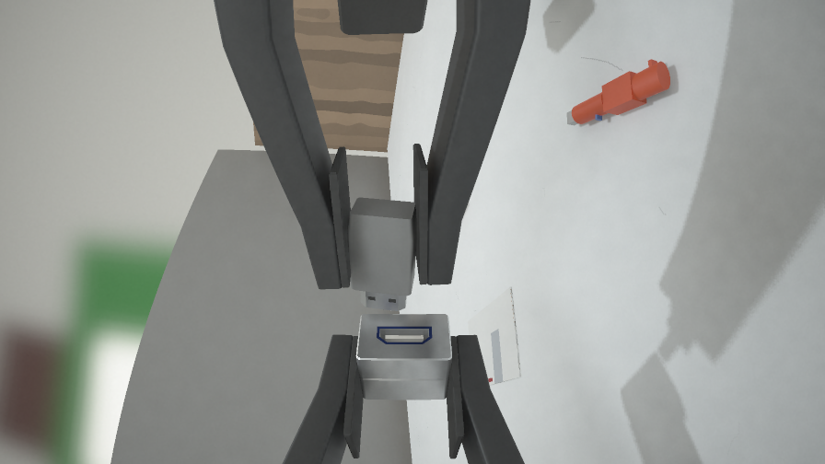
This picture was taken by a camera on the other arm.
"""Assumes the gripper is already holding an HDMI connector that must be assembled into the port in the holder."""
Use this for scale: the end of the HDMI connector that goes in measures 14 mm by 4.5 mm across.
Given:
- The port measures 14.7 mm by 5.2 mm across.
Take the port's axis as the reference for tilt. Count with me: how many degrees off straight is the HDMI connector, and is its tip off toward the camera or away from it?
4 degrees, toward the camera.

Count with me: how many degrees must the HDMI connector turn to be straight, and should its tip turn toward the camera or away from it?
4 degrees, away from the camera.

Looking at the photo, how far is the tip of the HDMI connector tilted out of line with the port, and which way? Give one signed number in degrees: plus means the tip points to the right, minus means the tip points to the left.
-2°

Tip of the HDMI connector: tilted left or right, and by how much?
Left by 2°

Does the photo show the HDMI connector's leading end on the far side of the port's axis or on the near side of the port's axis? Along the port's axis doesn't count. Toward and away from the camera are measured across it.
Far side

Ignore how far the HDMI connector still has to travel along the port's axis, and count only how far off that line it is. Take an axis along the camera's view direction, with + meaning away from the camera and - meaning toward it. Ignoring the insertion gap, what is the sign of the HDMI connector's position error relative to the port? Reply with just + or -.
+

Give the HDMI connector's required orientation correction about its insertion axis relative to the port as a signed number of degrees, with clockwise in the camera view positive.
-7°

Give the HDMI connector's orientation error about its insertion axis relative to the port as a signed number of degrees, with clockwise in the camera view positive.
7°

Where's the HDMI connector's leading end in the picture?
(383, 305)

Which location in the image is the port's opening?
(404, 335)

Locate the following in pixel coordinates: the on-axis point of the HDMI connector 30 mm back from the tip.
(383, 221)

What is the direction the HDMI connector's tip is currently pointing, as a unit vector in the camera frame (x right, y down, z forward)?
[-0.04, 0.85, 0.52]

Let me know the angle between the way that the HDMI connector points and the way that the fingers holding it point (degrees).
4 deg

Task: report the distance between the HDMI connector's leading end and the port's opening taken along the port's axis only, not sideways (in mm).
2.1 mm

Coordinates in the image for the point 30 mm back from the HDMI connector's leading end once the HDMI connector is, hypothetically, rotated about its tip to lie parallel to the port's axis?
(378, 226)

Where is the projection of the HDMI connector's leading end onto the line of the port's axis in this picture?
(404, 330)

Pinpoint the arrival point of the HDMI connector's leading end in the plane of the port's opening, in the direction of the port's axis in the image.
(383, 309)

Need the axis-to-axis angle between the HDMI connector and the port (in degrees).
5 deg

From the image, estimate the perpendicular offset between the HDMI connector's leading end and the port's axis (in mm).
12.3 mm
